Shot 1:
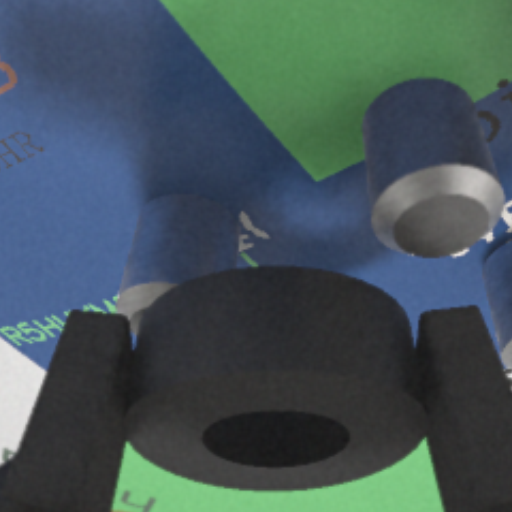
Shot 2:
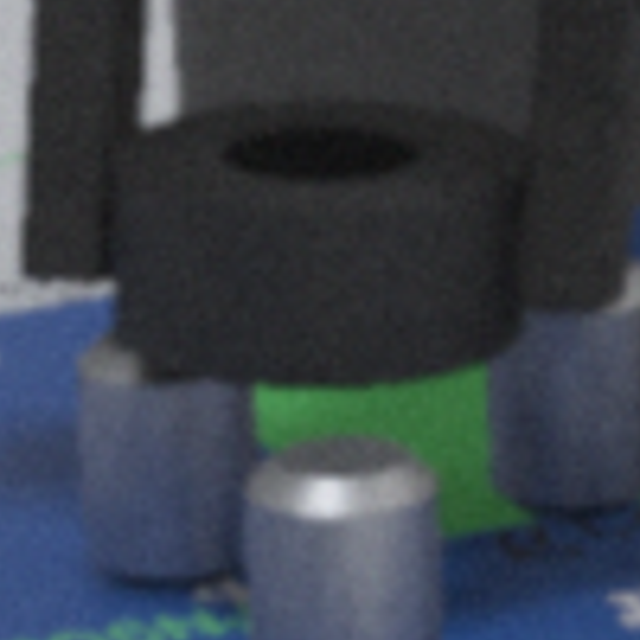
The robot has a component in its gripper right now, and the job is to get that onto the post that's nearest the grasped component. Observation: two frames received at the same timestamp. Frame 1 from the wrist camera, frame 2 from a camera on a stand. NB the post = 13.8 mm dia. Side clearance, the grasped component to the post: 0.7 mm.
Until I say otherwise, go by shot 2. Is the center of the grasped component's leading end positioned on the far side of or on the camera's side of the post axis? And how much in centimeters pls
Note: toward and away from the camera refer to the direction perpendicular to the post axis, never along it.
0.33 cm to the camera's side
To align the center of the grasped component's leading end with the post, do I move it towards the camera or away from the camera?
away
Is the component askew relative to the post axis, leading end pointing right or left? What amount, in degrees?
3° left
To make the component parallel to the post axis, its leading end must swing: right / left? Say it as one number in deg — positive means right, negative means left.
3
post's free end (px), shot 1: [170, 329]
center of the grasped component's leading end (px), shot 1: [274, 344]
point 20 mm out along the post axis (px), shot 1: [144, 476]
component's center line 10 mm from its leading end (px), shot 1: [275, 415]
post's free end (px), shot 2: [165, 333]
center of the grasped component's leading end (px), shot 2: [317, 327]
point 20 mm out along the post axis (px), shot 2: [155, 74]
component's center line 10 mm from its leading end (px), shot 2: [320, 198]
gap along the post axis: 0.08 cm
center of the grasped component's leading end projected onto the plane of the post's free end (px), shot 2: [317, 338]
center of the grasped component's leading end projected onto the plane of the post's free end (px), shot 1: [274, 338]
